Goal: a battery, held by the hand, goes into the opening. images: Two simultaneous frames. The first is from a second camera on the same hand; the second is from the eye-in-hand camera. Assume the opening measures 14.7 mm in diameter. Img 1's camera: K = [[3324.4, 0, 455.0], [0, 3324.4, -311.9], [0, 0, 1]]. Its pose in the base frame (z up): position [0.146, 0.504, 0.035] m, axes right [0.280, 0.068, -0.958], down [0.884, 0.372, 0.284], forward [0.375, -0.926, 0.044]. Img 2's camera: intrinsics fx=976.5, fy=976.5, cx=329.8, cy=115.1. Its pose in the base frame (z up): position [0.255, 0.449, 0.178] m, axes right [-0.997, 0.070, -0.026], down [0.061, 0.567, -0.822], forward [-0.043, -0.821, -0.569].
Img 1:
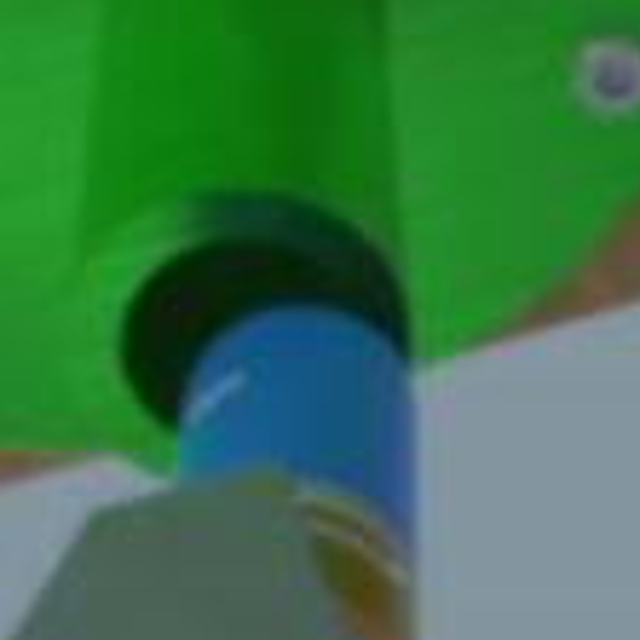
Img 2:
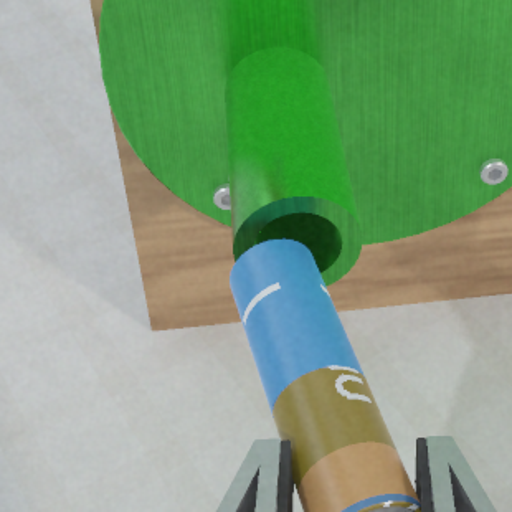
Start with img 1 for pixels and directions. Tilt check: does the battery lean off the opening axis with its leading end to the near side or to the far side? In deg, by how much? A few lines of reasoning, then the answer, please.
Leading end at (301, 416)
10 mm back along its center line: (296, 479)
If it were straight, that would be at (303, 508)
The difference has a component of 27.1 px to the near side
At about 14.81 px/mm, that's 27.1 / 14.81 = 1.8 mm
Its tail end leans asin(1.8 / 10) = 10° that way, so its leading end points to the far side
Answer: 10° to the far side
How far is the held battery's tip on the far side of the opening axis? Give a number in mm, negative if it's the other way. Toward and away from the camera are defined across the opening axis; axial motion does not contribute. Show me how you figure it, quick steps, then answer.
Img 1: leading end at (301, 416), opening at (237, 344)
Img 2: leading end at (271, 271), opening at (298, 246)
Let g be the gap along the axis, d the offset away from img 1's camera, and s the offset to the right in img 1
s ≈ 3.9 mm
In img 1 it looks 4.3 mm out along the axis: 0.51 g + 0.86 d - 0.02 s = 4.3
In img 2 it looks 3.3 mm out along the axis: 0.67 g - 0.26 d + 0.69 s = 3.3
Solving: g = 2.3 mm, d = 3.7 mm
Answer: +3.7
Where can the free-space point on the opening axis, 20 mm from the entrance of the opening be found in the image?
(235, 529)
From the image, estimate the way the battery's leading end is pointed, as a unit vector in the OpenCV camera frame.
[-0.01, -0.15, 0.99]
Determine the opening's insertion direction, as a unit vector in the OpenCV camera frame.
[-0.05, -0.33, 0.94]
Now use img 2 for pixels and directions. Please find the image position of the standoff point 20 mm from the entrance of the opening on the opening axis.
(310, 337)
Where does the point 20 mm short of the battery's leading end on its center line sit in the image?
(305, 361)
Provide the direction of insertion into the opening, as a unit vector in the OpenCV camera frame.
[-0.12, -0.56, 0.82]
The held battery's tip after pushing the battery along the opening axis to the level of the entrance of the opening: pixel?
(270, 261)
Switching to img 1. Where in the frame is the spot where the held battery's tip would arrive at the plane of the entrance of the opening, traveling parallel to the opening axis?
(301, 396)
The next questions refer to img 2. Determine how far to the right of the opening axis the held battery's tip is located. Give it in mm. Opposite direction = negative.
-4.8
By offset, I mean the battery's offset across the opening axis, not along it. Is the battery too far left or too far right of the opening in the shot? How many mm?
Left, 4.8 mm
